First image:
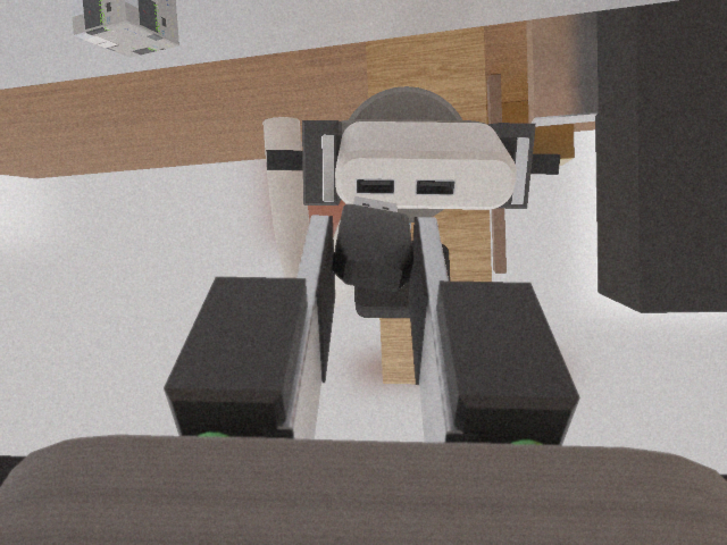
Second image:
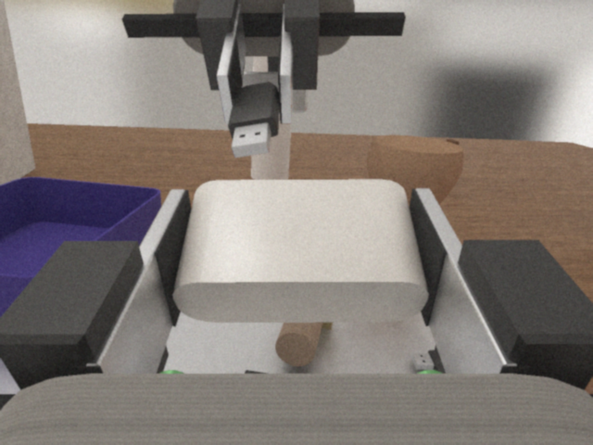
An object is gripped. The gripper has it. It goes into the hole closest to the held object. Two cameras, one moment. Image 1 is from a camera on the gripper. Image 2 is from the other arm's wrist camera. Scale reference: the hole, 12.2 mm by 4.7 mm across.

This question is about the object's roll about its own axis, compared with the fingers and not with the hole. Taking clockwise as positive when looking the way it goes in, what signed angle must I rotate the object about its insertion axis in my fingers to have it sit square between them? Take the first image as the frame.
-9.8°
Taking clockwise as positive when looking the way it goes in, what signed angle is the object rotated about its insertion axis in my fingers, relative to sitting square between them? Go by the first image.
9.8°
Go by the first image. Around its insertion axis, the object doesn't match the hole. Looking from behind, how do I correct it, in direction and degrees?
Counter-clockwise by 9.8°
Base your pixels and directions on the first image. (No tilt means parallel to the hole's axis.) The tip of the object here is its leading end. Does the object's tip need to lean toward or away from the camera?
It needs to lean toward the camera.
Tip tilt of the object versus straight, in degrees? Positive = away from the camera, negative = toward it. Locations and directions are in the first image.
+6.0°
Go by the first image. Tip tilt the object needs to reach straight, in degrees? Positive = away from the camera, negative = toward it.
-6.0°
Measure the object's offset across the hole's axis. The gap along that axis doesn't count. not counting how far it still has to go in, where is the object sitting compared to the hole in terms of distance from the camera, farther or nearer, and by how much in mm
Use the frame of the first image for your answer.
nearer, 5 mm
